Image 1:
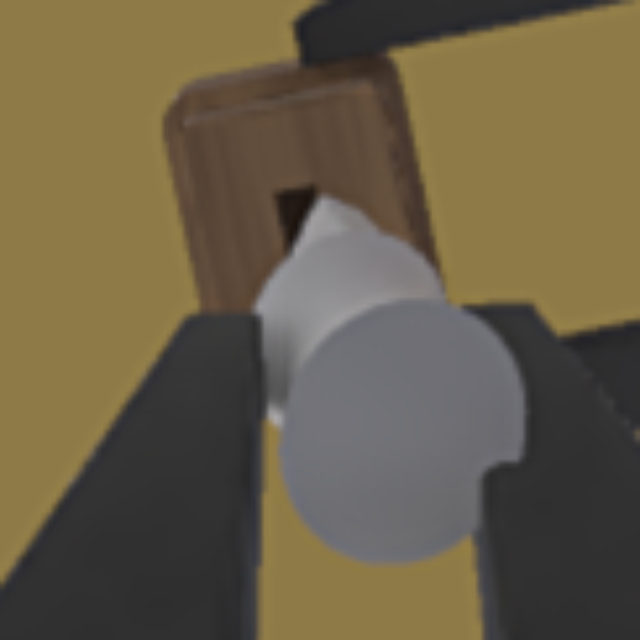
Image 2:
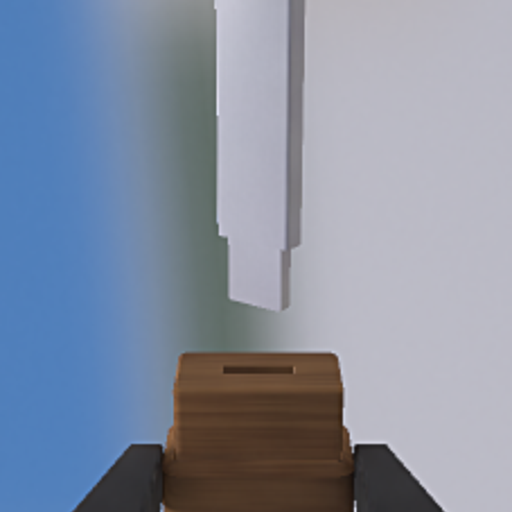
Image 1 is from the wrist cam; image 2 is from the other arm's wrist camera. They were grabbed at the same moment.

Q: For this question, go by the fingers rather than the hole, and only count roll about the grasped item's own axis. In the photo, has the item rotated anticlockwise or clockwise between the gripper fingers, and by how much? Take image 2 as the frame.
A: It has rotated 26° clockwise between the fingers.
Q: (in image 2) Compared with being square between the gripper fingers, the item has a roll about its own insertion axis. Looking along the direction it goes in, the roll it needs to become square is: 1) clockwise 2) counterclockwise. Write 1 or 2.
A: 2
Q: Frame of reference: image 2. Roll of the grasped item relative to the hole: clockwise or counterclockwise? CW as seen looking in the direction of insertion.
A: clockwise
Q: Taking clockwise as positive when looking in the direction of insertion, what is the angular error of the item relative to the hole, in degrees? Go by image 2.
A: 36°
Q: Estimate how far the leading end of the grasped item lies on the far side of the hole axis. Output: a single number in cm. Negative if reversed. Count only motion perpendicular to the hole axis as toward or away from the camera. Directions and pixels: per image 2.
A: 0.0
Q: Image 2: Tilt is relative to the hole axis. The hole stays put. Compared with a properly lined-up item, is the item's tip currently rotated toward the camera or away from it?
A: The tip is rotated 4° away from the camera.
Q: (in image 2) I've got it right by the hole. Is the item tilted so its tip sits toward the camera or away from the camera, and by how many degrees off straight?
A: Tip away from the camera, 4°
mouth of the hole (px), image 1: (306, 249)
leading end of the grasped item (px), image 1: (304, 264)
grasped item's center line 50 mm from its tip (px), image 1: (371, 378)
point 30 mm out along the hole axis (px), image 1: (301, 315)
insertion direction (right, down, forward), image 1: [0.01, -0.13, 0.99]
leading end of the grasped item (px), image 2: (259, 303)
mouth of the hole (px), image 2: (258, 370)
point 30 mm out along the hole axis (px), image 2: (258, 105)
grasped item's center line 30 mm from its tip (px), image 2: (259, 30)
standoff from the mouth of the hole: 0.8 cm
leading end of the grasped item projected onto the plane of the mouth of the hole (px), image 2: (259, 369)
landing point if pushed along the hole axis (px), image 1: (305, 248)
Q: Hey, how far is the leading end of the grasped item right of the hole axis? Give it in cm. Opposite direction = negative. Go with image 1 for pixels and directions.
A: 0.0
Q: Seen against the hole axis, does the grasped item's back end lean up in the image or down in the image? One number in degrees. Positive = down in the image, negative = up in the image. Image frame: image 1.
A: -1
